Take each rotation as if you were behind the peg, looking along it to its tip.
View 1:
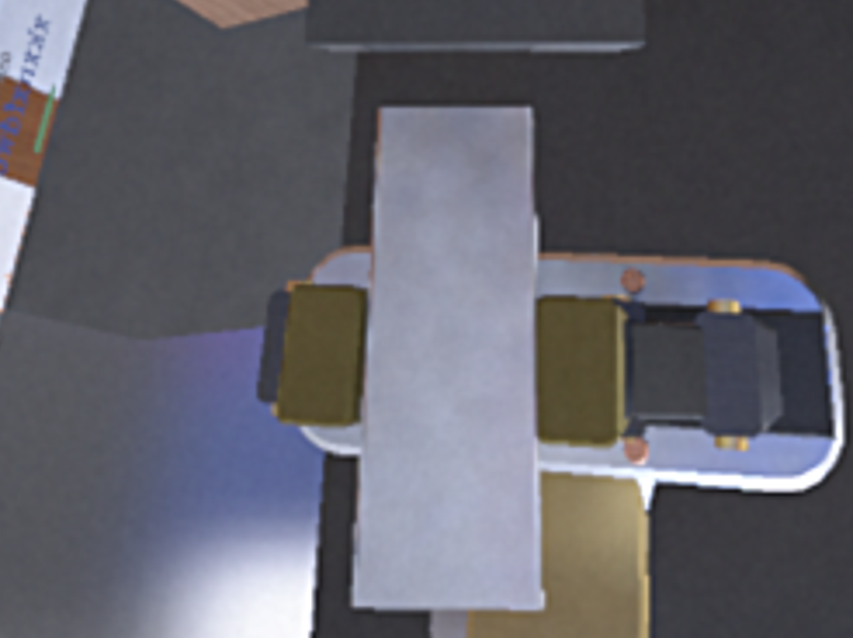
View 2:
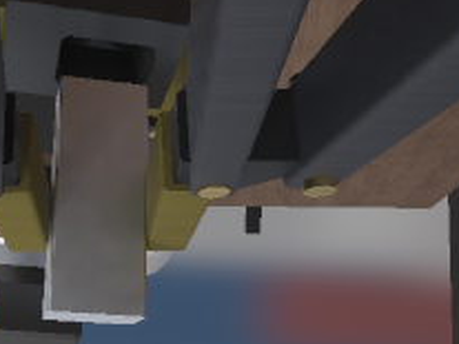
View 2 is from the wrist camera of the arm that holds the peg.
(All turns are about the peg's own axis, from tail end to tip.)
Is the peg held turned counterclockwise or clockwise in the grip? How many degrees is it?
clockwise, 10°
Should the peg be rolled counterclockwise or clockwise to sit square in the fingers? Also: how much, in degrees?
counterclockwise, 10°
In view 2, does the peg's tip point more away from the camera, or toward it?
away
